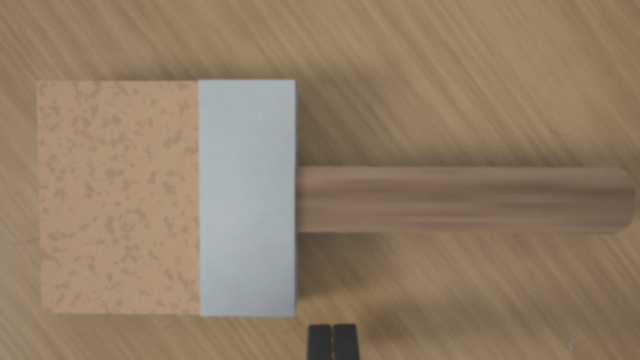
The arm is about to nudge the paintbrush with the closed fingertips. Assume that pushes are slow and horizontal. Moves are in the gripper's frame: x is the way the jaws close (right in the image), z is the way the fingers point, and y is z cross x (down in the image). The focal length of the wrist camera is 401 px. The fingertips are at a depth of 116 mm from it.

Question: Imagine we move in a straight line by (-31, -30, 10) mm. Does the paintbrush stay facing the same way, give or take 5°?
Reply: No
